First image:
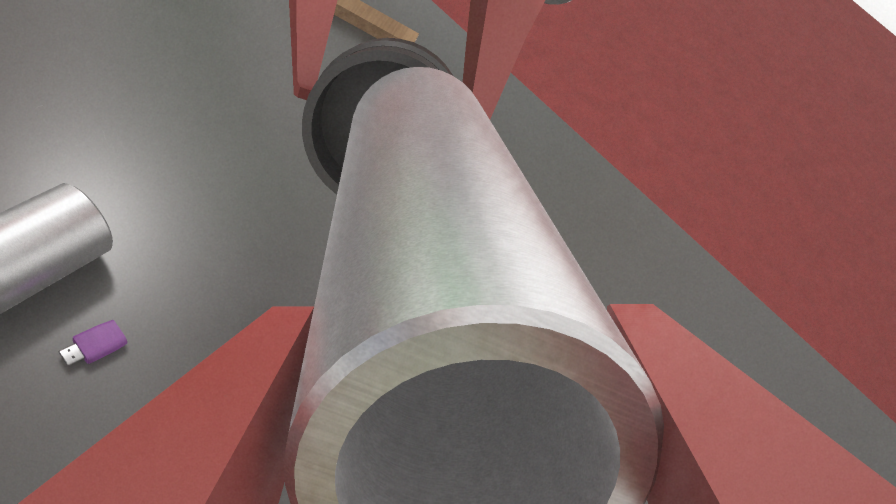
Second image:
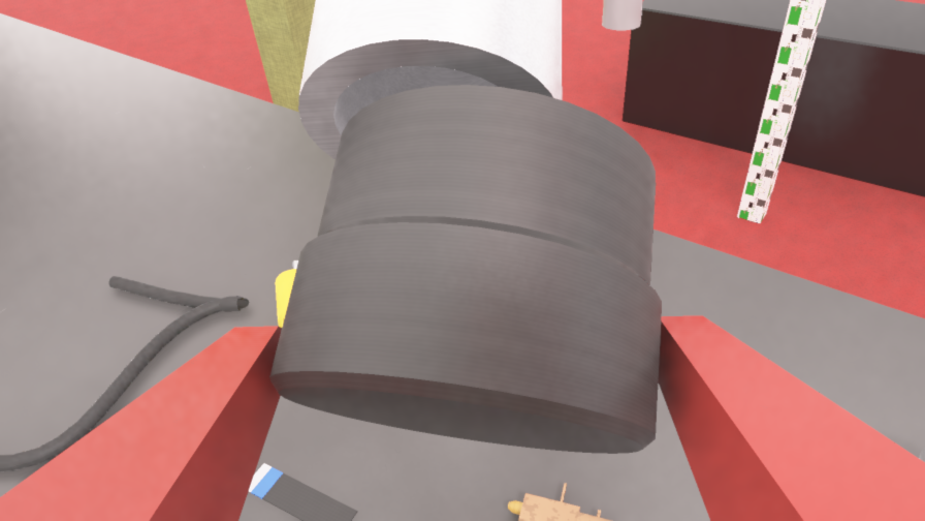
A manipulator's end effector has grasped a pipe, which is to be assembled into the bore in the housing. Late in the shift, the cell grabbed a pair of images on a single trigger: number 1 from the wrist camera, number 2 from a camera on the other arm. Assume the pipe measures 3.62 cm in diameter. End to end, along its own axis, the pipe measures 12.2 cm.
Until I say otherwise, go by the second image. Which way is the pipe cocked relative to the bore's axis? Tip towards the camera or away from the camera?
Towards
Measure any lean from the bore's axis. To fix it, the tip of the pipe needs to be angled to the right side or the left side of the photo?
It needs to be angled to the left side.
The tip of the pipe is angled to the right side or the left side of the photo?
It is angled to the right side.
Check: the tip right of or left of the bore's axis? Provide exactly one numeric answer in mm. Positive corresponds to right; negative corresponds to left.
-10.0
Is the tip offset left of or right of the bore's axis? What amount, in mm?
Left, 10.0 mm
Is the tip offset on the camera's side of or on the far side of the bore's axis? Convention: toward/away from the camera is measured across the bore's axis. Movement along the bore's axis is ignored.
Camera's side
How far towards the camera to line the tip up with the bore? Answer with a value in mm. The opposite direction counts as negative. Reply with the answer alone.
-2.6
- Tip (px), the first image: [419, 136]
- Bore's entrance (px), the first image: [382, 133]
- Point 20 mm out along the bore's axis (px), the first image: [375, 149]
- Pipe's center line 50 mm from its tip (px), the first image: [431, 203]
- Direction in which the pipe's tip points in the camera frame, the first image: [-0.09, -0.43, 0.90]
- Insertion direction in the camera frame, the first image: [-0.01, -0.36, 0.93]
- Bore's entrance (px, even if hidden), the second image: [494, 178]
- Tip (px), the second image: [430, 128]
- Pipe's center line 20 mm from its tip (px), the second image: [440, 15]
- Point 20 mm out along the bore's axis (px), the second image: [511, 60]
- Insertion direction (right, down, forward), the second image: [-0.15, 0.93, -0.33]
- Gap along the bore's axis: 4.6 mm
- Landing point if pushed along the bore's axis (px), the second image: [425, 157]
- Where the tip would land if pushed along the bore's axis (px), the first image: [419, 133]
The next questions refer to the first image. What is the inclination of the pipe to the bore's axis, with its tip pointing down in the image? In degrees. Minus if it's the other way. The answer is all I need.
-4
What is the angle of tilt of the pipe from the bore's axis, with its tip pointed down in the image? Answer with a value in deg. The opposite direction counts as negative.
-4
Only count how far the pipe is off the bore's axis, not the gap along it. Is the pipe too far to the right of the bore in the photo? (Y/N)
Y
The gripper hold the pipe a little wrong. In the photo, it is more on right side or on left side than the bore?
Right side
